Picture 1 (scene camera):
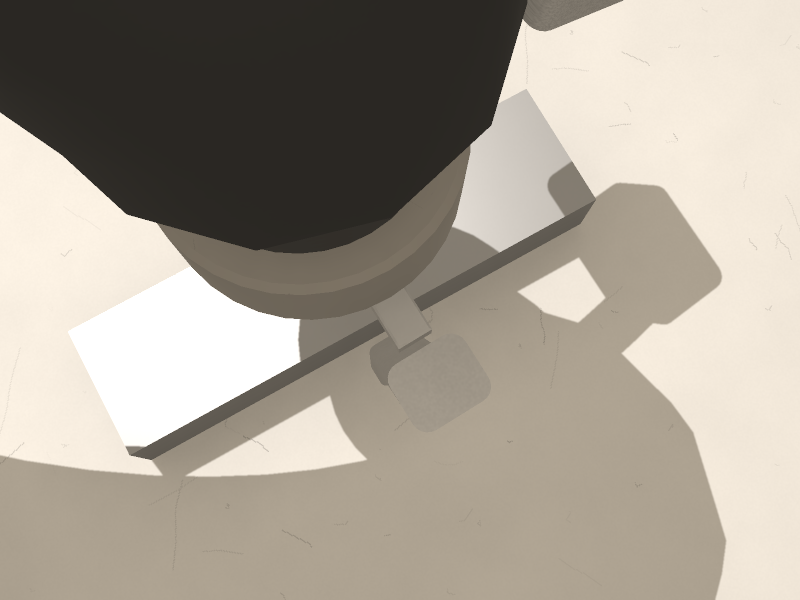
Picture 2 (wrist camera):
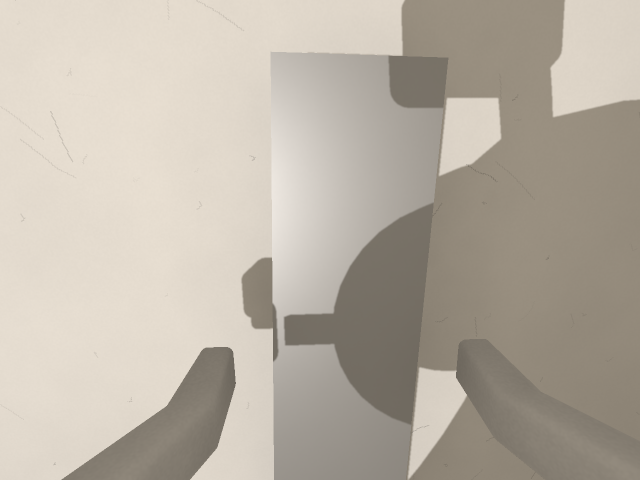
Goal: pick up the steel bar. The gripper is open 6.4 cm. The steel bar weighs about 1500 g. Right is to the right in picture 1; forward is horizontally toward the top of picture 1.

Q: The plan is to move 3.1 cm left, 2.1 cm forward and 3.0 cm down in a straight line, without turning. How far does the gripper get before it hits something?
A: About 1.5 cm
